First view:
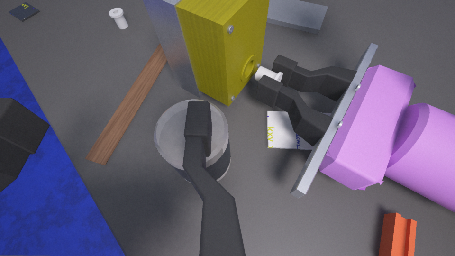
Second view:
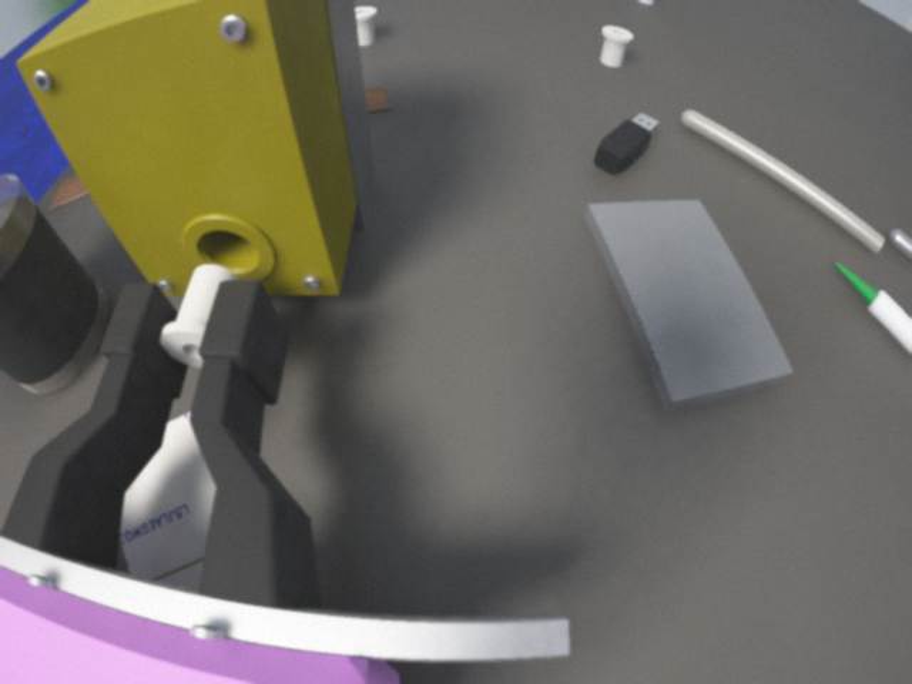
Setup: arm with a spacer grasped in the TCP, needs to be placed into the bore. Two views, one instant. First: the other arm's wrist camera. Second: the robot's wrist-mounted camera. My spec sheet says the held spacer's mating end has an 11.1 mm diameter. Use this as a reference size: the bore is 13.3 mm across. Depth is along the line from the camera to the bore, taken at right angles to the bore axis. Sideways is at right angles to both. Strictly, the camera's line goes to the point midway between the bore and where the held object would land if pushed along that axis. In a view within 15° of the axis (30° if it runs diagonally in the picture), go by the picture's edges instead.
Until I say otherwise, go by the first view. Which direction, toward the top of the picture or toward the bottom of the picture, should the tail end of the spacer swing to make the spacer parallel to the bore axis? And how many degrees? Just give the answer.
0 deg
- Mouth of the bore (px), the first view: [249, 69]
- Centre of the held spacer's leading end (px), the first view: [258, 73]
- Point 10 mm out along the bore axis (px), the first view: [260, 74]
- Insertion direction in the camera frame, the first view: [-0.83, -0.48, 0.29]
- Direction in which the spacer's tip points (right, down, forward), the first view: [-0.82, -0.49, 0.29]
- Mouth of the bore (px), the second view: [227, 253]
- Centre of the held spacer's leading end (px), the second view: [217, 281]
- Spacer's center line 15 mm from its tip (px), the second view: [197, 341]
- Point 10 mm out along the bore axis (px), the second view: [215, 289]
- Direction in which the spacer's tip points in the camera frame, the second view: [0.01, -0.86, 0.51]
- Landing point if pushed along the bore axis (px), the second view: [227, 252]
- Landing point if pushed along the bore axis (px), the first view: [249, 68]
